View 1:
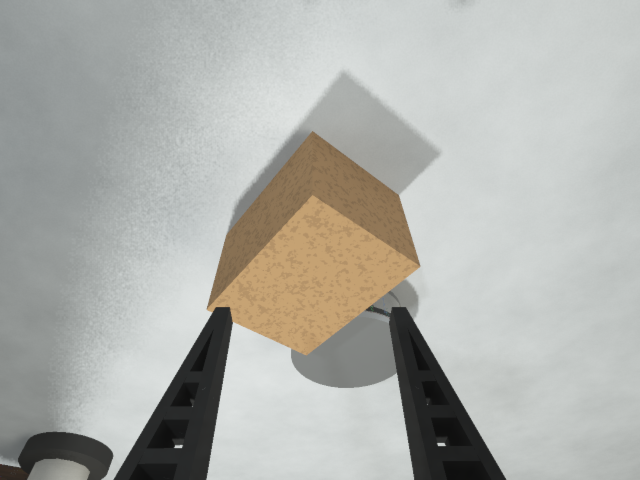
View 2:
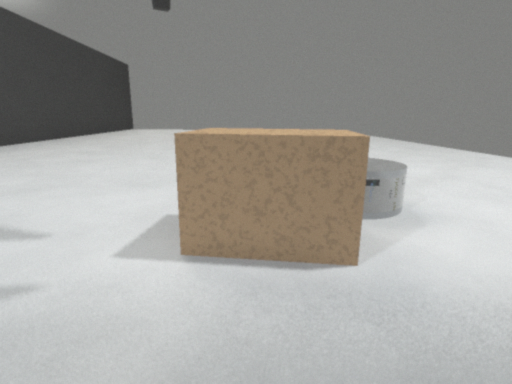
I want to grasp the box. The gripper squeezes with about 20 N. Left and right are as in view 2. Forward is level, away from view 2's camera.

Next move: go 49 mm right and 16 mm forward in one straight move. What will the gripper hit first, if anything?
Nothing
